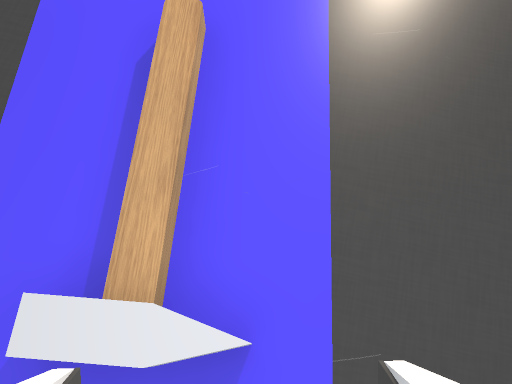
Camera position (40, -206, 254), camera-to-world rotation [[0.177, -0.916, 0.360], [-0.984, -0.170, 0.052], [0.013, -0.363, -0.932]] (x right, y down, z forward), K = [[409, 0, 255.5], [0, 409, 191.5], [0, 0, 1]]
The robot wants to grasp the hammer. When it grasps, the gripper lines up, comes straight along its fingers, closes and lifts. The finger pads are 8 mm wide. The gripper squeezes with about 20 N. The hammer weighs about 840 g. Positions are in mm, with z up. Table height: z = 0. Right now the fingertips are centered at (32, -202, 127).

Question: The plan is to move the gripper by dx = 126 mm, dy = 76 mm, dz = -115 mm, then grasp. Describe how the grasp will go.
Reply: It swings in the fingers, since they grip too far from its center of mass.

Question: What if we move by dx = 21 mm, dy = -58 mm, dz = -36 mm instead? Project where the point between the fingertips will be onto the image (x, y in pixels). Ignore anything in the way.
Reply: (397, 340)

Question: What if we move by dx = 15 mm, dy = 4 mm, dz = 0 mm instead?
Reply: (226, 321)
